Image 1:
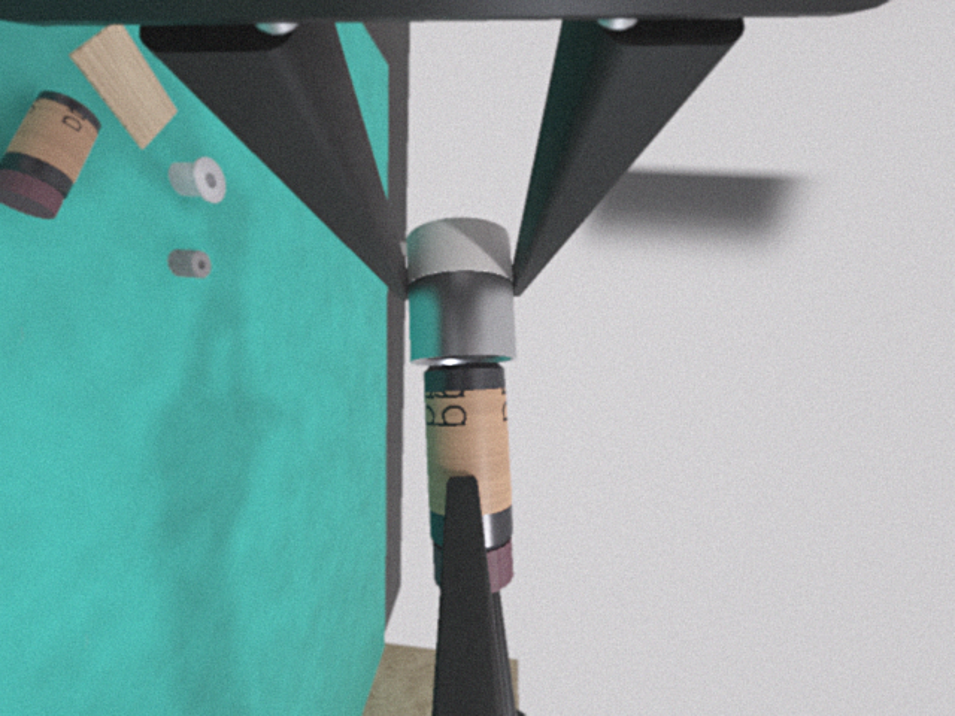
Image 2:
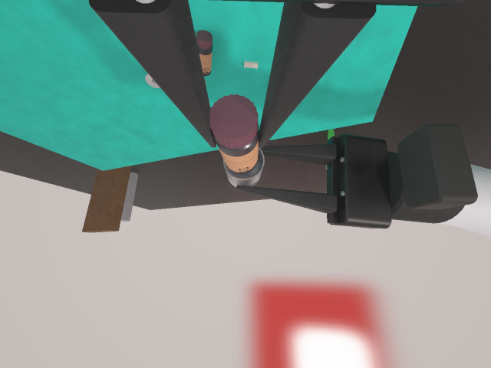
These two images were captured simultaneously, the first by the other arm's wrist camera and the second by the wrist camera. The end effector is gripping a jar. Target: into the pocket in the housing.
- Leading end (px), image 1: [463, 364]
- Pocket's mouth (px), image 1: [463, 361]
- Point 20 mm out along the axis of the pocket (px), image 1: [466, 421]
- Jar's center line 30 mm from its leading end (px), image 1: [468, 454]
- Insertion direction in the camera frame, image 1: [-0.05, -0.99, 0.11]
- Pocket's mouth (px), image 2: [243, 159]
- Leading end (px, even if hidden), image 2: [241, 159]
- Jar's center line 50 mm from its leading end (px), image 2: [236, 133]
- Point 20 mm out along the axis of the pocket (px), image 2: [243, 151]
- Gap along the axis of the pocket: 1 mm
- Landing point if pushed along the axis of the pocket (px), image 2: [241, 159]
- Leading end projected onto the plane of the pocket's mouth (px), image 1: [463, 361]

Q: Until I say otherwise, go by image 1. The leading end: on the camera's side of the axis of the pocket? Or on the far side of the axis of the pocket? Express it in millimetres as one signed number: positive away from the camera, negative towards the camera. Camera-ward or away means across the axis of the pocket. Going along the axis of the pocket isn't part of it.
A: 2

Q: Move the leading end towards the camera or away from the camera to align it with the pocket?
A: Towards

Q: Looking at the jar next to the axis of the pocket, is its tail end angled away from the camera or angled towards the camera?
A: Away

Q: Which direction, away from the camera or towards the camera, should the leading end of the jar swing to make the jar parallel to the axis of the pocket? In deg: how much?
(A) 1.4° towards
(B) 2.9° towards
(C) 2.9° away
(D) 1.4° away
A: C

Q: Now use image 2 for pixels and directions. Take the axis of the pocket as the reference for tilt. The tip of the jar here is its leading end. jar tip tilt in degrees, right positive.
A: 3.0

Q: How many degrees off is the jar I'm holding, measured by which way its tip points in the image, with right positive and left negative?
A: 3.0°
